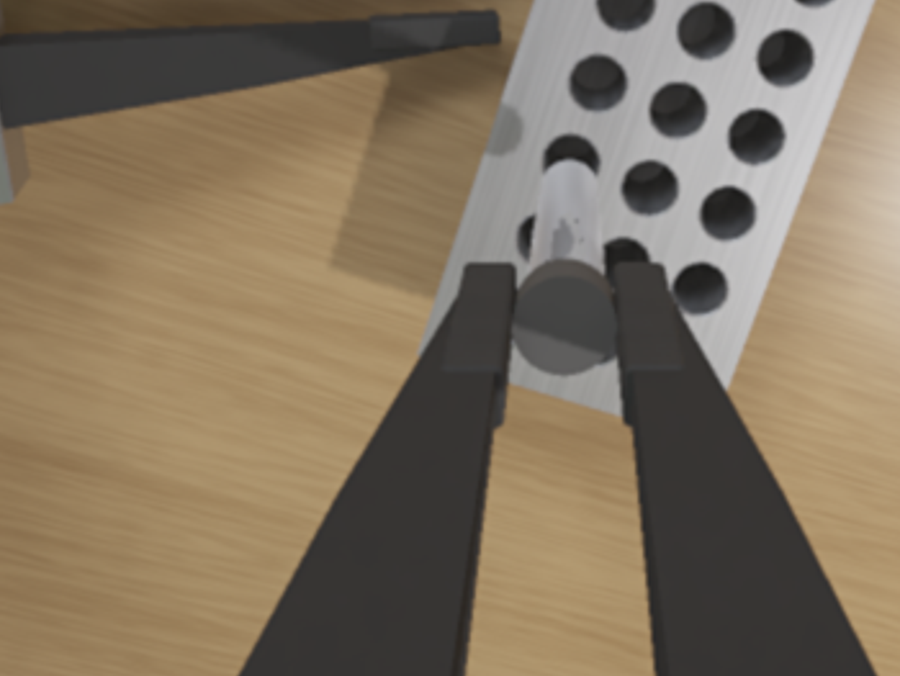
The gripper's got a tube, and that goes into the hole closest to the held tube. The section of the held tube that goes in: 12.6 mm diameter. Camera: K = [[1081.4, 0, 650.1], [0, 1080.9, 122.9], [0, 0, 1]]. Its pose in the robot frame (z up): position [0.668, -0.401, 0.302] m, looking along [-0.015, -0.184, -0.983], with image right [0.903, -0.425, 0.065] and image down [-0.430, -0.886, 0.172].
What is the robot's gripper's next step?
It's lined up and straight, so push it straight in.

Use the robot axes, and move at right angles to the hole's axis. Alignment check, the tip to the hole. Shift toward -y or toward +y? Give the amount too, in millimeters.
0.3 mm +y

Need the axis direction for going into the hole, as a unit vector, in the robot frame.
[0.00, 0.00, -1.00]

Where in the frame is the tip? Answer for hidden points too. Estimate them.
(569, 187)

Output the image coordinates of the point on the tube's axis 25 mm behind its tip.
(568, 216)

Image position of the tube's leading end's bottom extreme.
(569, 212)

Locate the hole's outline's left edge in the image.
(542, 163)

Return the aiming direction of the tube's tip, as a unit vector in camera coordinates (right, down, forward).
[-0.07, -0.17, 0.98]

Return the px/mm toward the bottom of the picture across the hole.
4.0

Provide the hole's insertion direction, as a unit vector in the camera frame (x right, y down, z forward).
[-0.07, -0.17, 0.98]

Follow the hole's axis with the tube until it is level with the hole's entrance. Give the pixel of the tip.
(570, 164)

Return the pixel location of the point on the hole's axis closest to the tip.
(569, 185)
